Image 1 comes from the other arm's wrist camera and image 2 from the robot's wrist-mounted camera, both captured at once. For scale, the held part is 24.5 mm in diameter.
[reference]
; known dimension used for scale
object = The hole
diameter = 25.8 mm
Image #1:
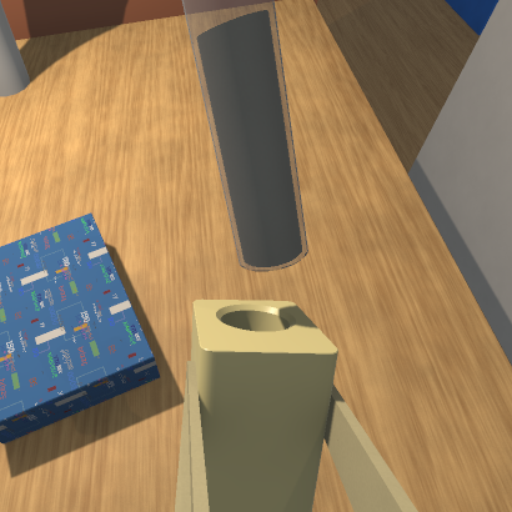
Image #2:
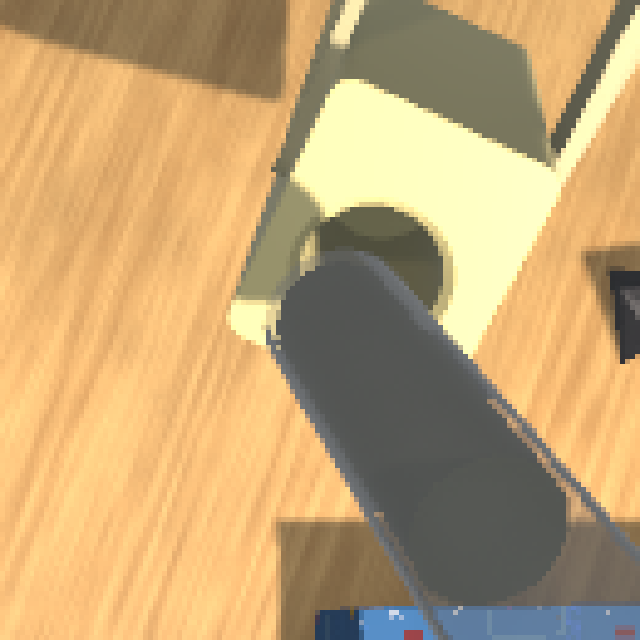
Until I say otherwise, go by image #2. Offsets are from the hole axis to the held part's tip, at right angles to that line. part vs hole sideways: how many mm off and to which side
5 mm, left
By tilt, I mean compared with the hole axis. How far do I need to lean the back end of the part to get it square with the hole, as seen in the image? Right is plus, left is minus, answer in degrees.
-18.1°
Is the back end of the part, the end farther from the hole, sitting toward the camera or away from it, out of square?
Toward the camera
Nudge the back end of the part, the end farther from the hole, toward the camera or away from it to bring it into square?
Away from it
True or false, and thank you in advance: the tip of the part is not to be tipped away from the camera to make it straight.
True
